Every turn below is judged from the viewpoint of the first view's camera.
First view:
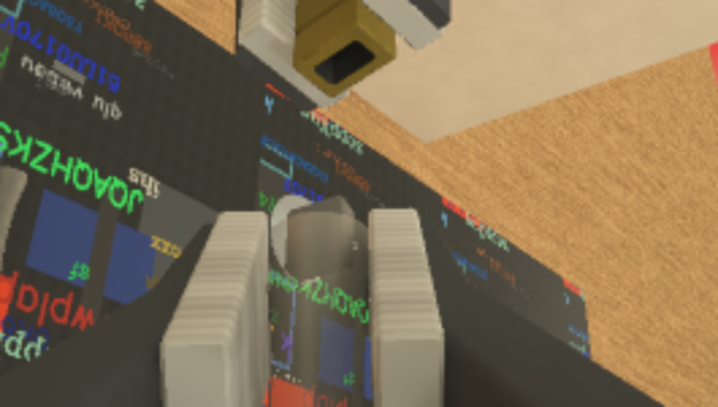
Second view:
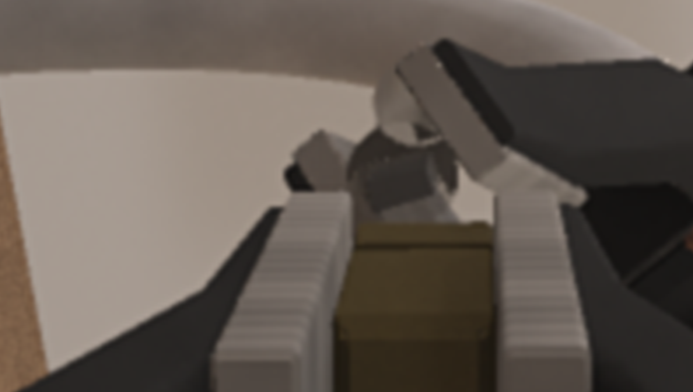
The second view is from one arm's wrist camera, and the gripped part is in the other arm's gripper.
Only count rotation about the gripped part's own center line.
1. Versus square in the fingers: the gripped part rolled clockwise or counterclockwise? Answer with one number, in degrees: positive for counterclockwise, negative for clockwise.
23

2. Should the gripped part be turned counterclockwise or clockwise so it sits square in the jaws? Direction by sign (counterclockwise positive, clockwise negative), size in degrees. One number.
-23
